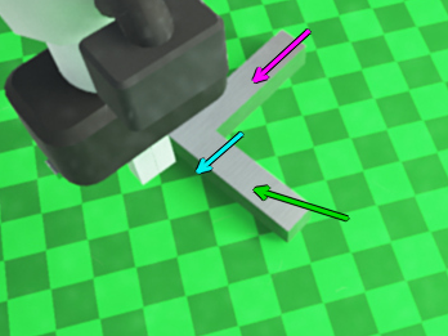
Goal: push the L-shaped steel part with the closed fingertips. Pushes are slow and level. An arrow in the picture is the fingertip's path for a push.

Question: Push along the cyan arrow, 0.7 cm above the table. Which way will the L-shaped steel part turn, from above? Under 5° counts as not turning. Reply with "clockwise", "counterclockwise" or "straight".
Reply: straight
